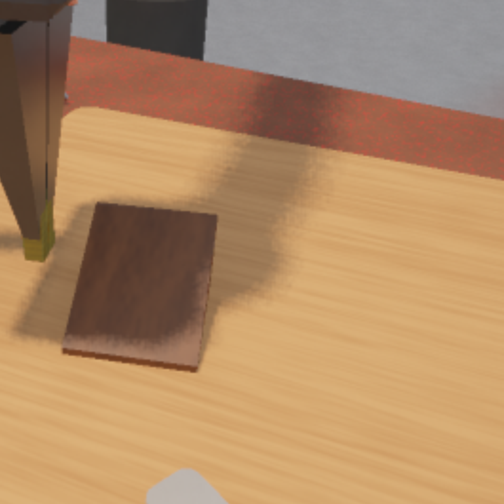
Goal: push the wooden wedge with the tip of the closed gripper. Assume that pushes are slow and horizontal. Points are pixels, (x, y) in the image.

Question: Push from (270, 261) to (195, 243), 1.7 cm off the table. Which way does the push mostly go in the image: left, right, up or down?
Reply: left

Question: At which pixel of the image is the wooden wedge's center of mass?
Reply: (146, 279)

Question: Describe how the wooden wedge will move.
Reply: It slides, and turns counterclockwise by about 10° (seen from above).
